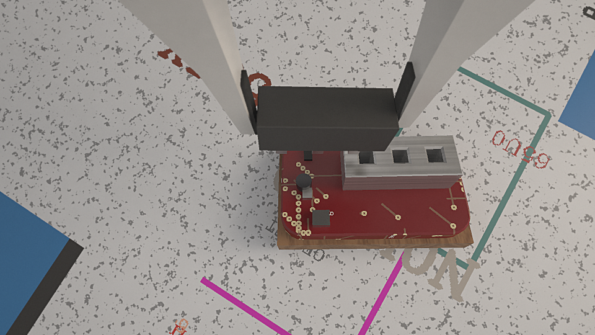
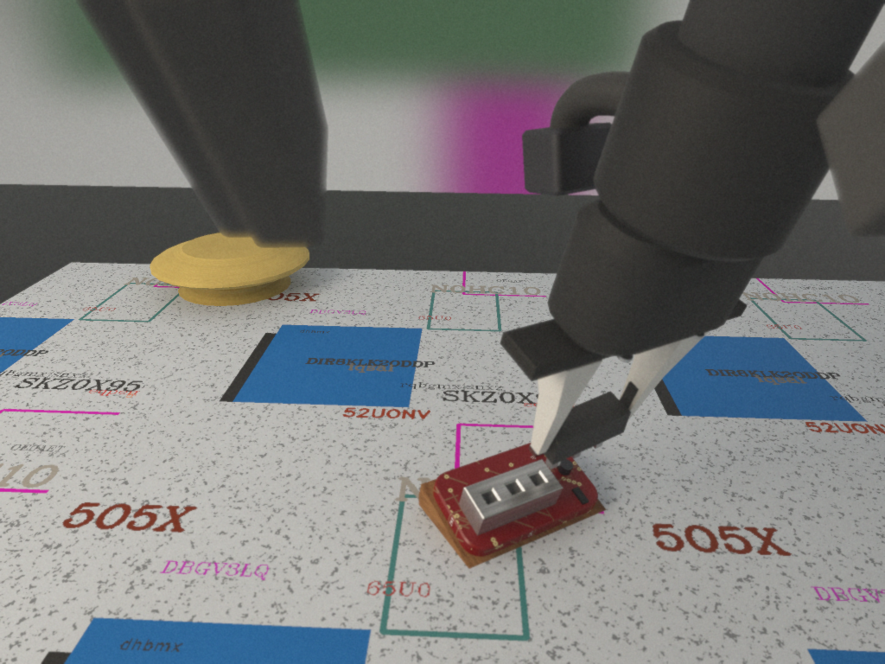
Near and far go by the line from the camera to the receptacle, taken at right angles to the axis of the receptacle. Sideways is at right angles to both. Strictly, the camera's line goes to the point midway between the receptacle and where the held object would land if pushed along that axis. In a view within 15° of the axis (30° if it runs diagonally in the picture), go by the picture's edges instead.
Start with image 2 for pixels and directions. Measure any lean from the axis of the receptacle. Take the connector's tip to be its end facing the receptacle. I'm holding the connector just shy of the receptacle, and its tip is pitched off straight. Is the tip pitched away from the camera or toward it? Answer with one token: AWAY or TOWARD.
AWAY
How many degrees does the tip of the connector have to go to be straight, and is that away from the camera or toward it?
3.2°, toward the camera
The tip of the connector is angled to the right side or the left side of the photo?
It is angled to the right side.
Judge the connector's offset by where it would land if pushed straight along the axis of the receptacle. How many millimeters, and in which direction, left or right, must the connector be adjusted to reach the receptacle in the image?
17.1 mm, left
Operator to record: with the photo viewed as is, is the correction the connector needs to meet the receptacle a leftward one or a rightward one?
Leftward
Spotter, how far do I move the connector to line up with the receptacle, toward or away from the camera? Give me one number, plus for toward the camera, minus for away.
+24.0 mm
